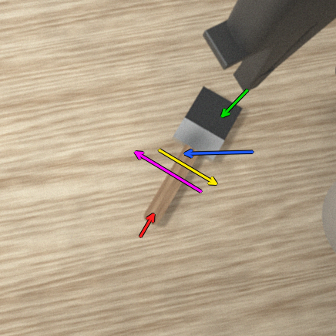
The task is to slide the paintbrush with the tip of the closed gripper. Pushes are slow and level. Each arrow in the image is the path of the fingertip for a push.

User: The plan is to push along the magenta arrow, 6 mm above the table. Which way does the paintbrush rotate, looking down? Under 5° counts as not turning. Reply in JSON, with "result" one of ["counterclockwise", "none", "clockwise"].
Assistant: {"result": "clockwise"}
